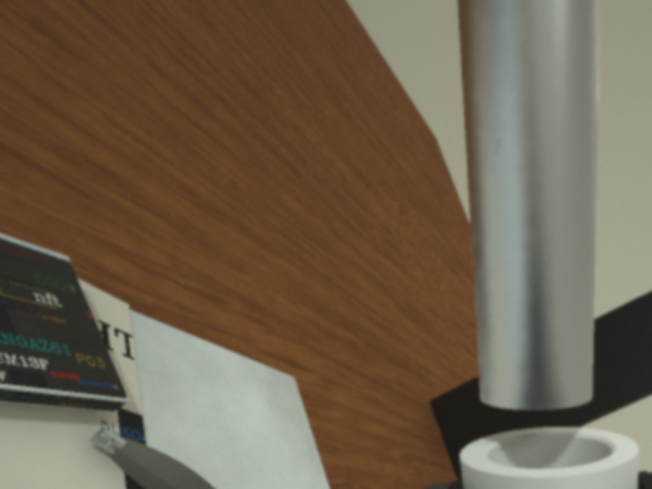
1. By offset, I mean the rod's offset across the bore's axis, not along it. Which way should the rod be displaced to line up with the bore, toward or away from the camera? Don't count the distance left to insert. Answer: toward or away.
toward
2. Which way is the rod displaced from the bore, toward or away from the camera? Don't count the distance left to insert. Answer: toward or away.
away
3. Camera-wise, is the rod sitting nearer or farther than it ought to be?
farther
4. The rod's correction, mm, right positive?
2.2 mm
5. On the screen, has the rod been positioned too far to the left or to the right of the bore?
It has been positioned too far to the left.
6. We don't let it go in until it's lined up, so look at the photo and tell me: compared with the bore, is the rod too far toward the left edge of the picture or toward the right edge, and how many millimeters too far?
Toward the left edge, 2.2 mm
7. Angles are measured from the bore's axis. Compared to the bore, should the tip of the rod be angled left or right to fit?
Right.
